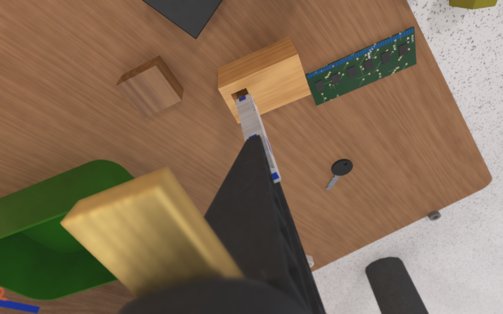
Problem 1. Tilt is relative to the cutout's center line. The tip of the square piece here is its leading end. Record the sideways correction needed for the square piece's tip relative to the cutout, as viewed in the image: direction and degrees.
Right, 4°

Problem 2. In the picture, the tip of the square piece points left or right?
left

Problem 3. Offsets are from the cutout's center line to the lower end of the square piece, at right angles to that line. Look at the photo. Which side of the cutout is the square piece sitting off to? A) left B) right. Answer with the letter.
B

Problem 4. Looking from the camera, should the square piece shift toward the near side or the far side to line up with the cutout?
Far side
